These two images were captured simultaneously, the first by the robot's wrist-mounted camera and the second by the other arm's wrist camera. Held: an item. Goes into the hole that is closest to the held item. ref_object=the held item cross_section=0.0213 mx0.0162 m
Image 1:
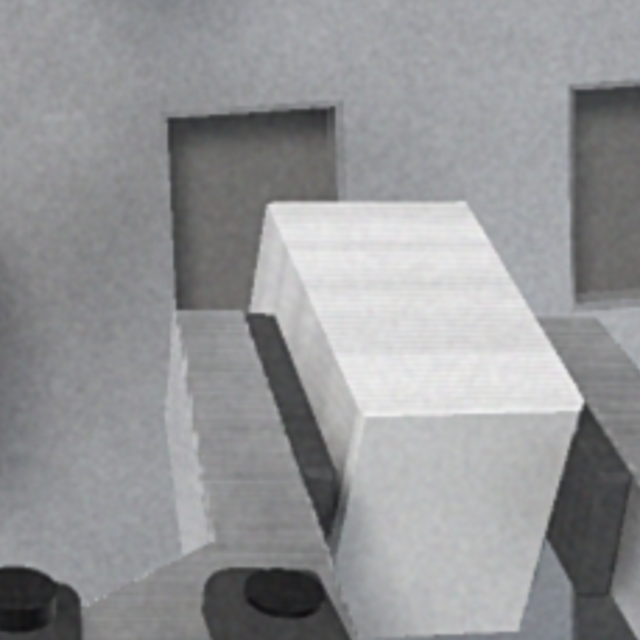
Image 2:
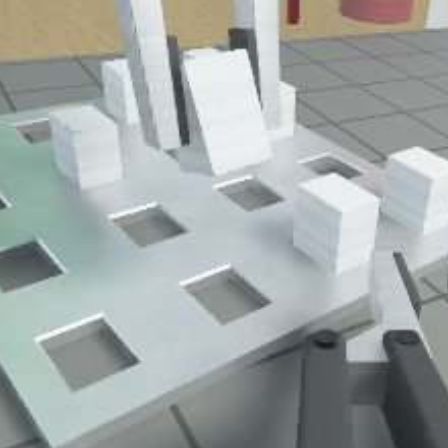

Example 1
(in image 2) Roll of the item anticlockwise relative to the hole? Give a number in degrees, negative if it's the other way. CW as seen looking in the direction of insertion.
-6
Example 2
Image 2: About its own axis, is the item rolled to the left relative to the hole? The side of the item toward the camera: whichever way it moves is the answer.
Yes
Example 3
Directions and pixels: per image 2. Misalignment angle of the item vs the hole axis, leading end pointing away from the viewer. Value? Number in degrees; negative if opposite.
-17
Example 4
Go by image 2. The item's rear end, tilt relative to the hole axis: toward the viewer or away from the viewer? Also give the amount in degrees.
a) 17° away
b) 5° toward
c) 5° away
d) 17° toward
a
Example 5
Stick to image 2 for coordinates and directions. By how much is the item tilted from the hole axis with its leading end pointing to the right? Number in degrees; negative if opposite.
15
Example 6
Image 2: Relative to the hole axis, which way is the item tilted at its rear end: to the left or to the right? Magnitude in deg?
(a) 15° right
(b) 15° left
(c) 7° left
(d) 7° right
b
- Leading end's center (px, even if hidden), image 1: [344, 311]
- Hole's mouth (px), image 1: [256, 222]
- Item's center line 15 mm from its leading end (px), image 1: [396, 423]
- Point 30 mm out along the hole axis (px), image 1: [317, 284]
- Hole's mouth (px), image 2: [226, 292]
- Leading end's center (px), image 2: [226, 166]
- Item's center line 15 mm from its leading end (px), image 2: [210, 108]
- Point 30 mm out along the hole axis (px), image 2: [226, 202]
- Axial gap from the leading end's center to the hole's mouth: 40.6 mm
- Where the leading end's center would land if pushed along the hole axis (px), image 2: [226, 292]
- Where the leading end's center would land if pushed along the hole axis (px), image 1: [256, 222]
